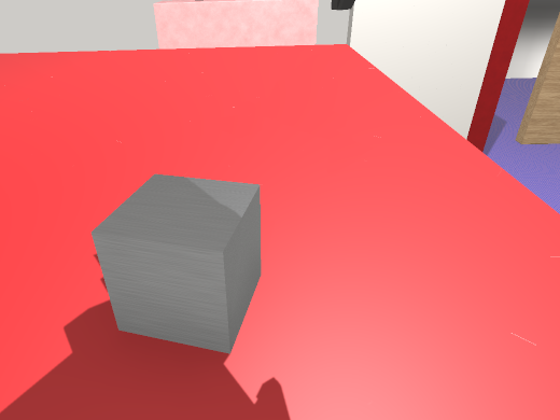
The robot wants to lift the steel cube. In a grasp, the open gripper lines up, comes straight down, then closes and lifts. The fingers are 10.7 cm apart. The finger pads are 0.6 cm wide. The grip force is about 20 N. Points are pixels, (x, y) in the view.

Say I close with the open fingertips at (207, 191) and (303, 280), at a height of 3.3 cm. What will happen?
It slips out of the fingers as they lift.
